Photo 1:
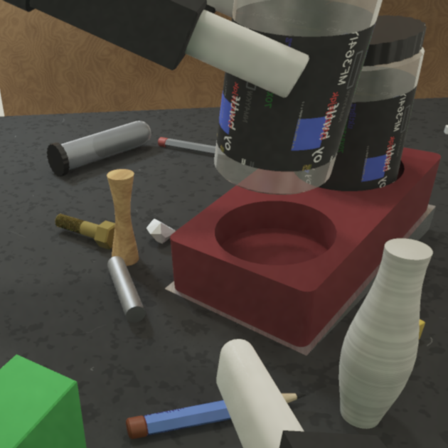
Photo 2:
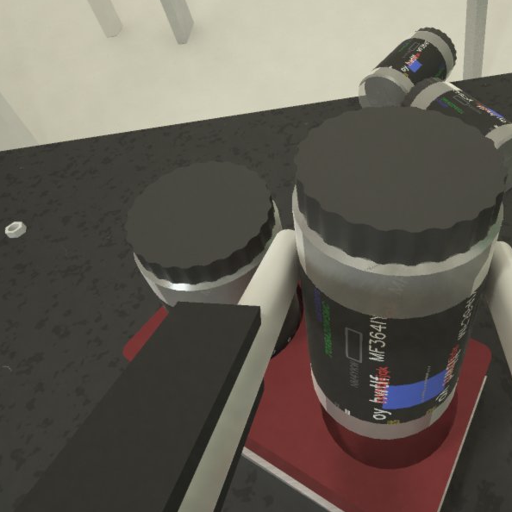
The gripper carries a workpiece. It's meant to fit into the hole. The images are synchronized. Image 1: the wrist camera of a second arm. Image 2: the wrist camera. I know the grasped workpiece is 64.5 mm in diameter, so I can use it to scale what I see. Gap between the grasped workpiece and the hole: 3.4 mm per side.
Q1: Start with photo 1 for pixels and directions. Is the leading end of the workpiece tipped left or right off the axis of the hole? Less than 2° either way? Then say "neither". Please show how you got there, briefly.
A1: Leading end at (270, 166)
50 mm back along its center line: (288, 80)
If it were straight, that would be at (275, 80)
The difference has a component of 13.4 px right
At about 2.06 px/mm, that's 13.4 / 2.06 = 6.5 mm
Its rear end leans asin(6.5 / 50) = 7° that way, so its leading end points left
So: Left
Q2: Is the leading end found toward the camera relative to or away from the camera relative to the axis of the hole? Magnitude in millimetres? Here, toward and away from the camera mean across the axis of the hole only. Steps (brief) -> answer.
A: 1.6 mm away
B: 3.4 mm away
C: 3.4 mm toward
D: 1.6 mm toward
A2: Photo 1: leading end at (270, 166), hole at (273, 230)
Photo 2: leading end at (384, 364), hole at (388, 389)
Let g be the gap along the axis, d the offset away from photo 1's camera, and s the offset to the right in photo 1
s ≈ -3.6 mm
In photo 1 it looks 36.8 mm out along the axis: 0.83 g + 0.56 d = 36.8
In photo 2 it looks -2.9 mm across the axis (right is positive): -0.99 d - 0.14 s = -2.9
Solving: g = 42.0 mm, d = 3.4 mm
So: B
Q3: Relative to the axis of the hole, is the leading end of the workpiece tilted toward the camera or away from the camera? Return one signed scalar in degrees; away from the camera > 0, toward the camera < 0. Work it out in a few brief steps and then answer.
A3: If it were straight, the workpiece would be seen about 63° from end-on
It's seen about 62° from end-on
Its rear end leans 63 - 62 = 1° toward the camera, so its leading end points away from the camera
So: +1
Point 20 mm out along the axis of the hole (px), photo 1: (275, 202)
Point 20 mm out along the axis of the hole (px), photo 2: (390, 375)
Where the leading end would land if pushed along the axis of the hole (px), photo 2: (382, 397)
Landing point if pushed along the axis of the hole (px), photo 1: (267, 227)
